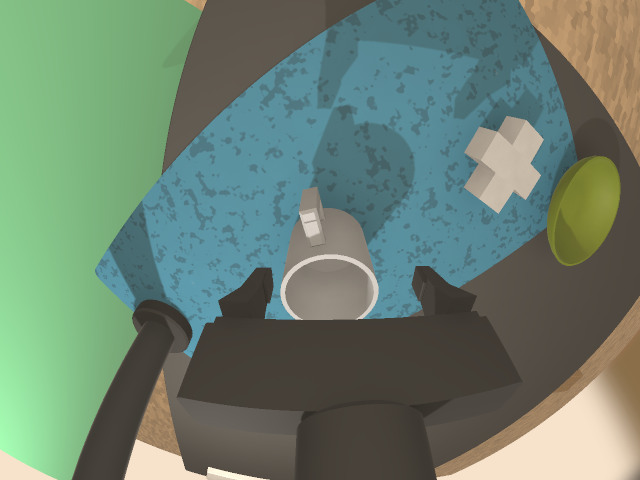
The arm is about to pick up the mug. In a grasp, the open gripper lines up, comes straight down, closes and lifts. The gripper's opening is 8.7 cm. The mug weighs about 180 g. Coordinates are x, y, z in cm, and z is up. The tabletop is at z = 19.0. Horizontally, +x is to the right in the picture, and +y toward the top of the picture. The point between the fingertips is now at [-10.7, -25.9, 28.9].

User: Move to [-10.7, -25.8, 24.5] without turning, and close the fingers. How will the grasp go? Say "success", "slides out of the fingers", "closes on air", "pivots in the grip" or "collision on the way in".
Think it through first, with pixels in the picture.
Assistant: Open fingertips: [281, 240] and [396, 239]
Their height above the table: 5.5 cm
Way in: clear.
The fingers overlap it by 2.4 cm from their tips.
Width at the pads: 4.9 cm
Once gripped, the pads press on it head-on.
Weight: about 180 g
Center of mass: [326, 255], 2.6 cm horizontally from the middle of where it's gripped
The pads can hold that.
Answer: success

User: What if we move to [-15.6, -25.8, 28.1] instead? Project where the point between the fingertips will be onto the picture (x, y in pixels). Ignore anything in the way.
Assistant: [265, 268]

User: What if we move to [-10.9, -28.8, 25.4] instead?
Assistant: [336, 280]

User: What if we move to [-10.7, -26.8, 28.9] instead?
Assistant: [343, 288]

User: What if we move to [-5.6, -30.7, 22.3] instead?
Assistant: [391, 274]

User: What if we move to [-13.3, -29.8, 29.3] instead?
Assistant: [303, 326]

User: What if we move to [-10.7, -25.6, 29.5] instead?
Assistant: [345, 278]

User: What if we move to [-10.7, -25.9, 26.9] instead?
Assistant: [342, 258]

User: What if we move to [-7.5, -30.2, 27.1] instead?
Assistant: [381, 307]
